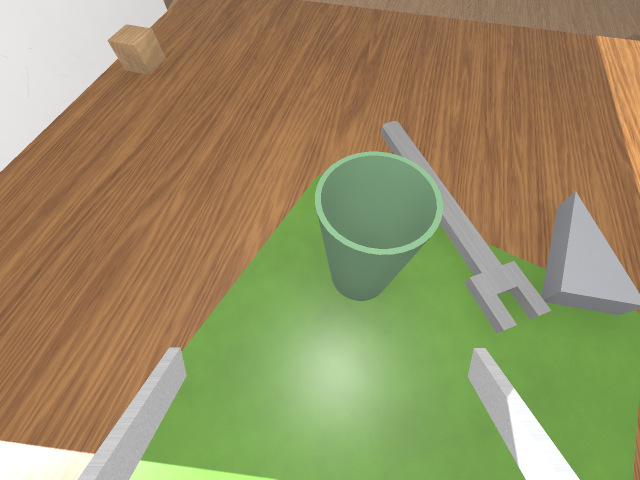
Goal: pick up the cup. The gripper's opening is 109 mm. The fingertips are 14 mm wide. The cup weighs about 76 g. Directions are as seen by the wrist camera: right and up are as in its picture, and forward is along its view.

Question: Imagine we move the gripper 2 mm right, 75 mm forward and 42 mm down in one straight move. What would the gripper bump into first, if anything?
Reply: Nothing
